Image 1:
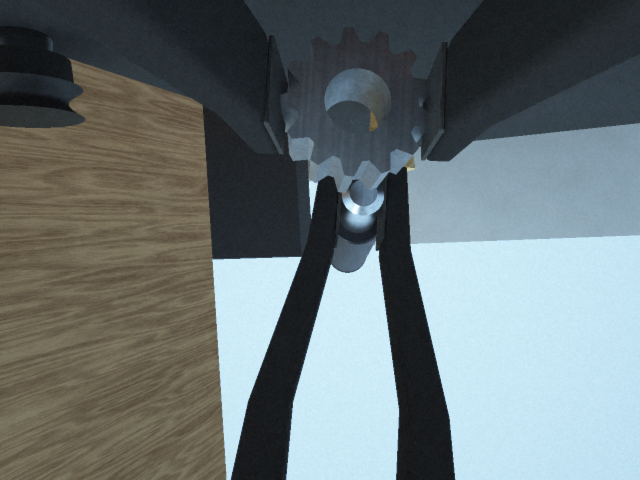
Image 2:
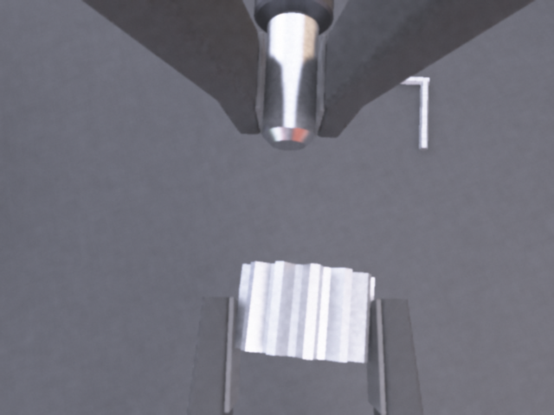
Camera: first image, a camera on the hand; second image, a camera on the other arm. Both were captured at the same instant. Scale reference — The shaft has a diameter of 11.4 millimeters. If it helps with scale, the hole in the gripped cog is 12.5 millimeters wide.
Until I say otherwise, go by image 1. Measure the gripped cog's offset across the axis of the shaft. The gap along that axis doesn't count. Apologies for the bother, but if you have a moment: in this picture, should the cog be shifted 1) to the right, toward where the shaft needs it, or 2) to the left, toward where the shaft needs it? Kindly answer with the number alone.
1

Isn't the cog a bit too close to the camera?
No

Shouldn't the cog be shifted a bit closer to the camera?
Yes

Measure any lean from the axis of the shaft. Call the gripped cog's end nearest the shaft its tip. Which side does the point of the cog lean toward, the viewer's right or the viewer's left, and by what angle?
The viewer's left, 4°

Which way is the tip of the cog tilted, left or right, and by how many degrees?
Left, 4 degrees

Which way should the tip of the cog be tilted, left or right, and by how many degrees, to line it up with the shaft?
Right, 4 degrees

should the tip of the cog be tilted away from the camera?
no

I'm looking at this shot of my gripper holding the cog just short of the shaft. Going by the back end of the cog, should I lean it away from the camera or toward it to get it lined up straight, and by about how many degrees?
Away from the camera, 4°

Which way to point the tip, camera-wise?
Toward the camera.
